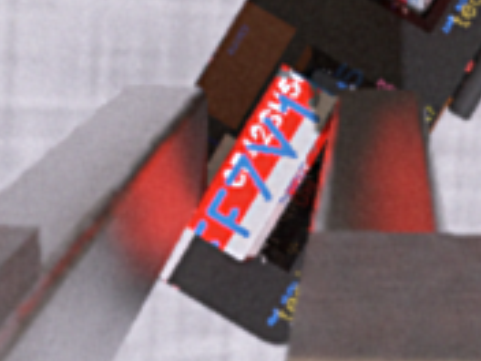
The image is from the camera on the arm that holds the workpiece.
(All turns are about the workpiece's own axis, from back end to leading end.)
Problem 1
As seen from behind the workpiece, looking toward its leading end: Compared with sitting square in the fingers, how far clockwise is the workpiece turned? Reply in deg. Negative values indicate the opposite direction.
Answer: 30
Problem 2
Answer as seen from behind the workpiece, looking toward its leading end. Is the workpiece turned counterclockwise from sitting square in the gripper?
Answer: no
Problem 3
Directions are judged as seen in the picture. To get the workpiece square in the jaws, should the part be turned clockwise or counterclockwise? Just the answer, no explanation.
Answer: counterclockwise
